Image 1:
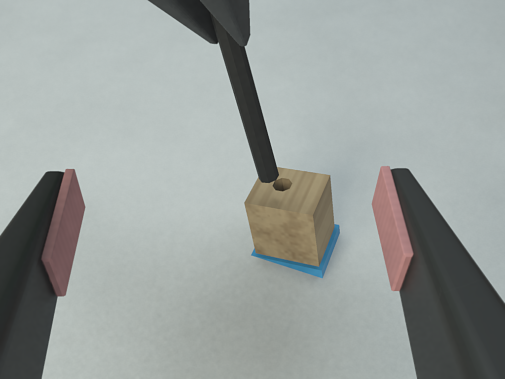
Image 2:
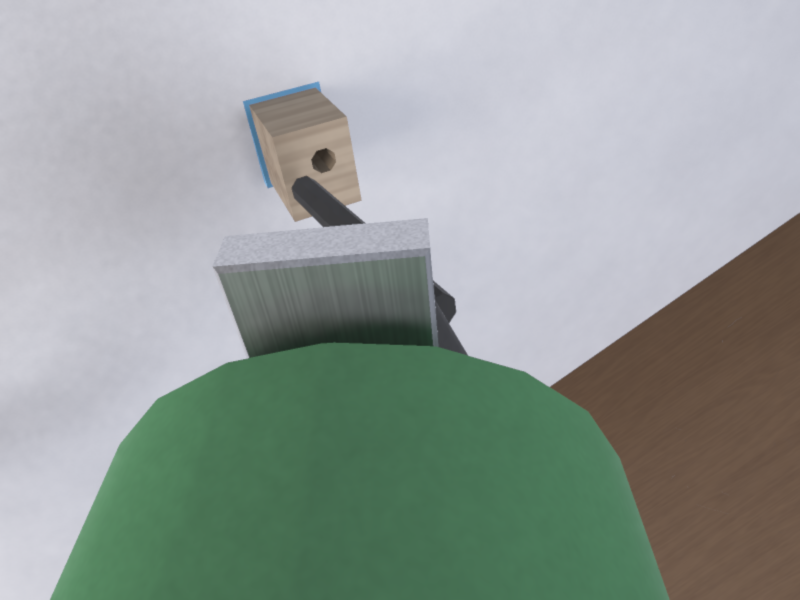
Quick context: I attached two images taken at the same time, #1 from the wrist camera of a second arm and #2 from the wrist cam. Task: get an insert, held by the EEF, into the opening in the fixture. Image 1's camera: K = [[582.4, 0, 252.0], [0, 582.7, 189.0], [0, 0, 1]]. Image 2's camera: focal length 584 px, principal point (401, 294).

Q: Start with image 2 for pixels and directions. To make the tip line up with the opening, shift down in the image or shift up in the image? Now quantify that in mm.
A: Up, 1.5 mm

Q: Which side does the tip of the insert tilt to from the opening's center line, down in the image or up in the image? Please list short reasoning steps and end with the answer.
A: Tip at (304, 188)
30 mm back along its center line: (337, 219)
If it were straight, that would be at (334, 232)
The difference has a component of 11.4 px up in the image
At about 3.13 px/mm, that's 11.4 / 3.13 = 3.6 mm
Its tail end leans asin(3.6 / 30) = 7° that way, so its tip points down in the image
Answer: Down

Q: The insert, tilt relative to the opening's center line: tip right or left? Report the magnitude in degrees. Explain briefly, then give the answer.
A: Tip at (304, 188)
30 mm back along its center line: (337, 219)
If it were straight, that would be at (334, 232)
The difference has a component of 4.0 px right
At about 3.46 px/mm, that's 4.0 / 3.46 = 1.2 mm
Its tail end leans asin(1.2 / 30) = 2° that way, so its tip points left
Answer: Left, 2 degrees

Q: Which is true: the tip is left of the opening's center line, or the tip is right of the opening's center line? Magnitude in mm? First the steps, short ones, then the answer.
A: Tip at (304, 188), opening at (323, 160)
Gap along the axis ≈ 15.2 mm
Pushed straight in, it lands at (291, 170)
Its miss has a component of 33.1 px left
Scale that way ≈ 2.87 px/mm
Offset = 33.1 / 2.87 = 11.5 mm
Answer: Left, 11.5 mm
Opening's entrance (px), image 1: (282, 184)
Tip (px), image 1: (269, 177)
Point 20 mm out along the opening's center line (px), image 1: (276, 151)
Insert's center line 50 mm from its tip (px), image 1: (239, 73)
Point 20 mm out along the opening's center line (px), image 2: (343, 184)
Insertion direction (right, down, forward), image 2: [-0.41, -0.54, 0.74]
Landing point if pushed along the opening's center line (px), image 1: (273, 202)

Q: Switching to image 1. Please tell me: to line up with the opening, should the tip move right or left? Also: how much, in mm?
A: Right, 5.2 mm

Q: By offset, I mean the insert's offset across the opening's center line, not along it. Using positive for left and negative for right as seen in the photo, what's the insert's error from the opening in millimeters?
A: +5.2 mm
